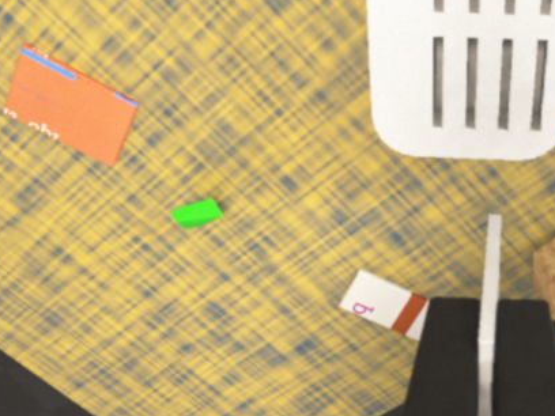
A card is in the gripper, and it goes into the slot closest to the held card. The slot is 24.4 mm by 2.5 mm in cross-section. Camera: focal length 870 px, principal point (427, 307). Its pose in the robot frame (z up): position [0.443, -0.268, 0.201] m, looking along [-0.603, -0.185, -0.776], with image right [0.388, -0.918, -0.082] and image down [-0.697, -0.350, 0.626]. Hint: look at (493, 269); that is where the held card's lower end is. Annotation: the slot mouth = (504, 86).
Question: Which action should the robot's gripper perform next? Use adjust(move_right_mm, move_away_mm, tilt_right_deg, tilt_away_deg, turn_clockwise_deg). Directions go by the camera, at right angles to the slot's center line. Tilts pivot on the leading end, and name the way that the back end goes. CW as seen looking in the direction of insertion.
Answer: adjust(1.1, 1.4, 1, -2, 1)

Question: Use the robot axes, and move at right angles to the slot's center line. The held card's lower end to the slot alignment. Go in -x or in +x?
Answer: -x

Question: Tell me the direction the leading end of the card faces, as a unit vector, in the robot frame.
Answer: [0.04, 0.00, -1.00]

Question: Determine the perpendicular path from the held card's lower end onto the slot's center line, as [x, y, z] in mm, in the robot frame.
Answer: [-0.9, -1.6, 0.0]

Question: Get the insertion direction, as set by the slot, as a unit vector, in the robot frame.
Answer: [0.00, 0.00, -1.00]
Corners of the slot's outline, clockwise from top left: (502, 39), (512, 39), (507, 130), (497, 130)
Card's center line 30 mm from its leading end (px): (485, 389)
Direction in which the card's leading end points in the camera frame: [0.10, -0.65, 0.75]

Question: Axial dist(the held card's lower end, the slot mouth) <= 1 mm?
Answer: No
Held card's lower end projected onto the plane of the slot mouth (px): (500, 81)
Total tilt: 2°
